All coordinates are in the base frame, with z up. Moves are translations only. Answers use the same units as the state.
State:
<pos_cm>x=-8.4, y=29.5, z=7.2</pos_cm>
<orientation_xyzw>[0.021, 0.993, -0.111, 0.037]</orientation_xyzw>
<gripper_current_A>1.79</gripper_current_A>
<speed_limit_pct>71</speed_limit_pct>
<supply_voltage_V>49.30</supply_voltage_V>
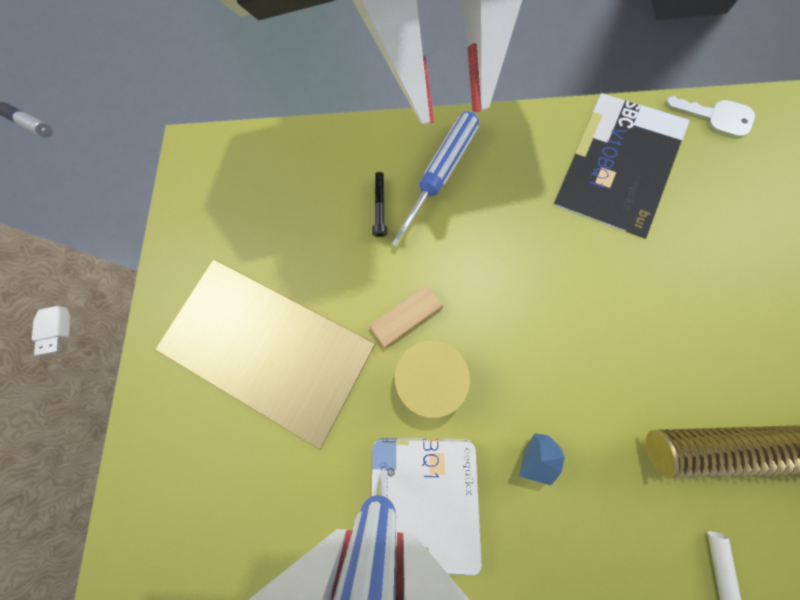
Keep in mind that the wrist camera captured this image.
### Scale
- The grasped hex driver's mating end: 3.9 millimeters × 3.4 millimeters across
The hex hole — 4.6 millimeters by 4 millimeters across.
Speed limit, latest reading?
71%
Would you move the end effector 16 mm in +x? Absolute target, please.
x=-6.8, y=29.5, z=7.2
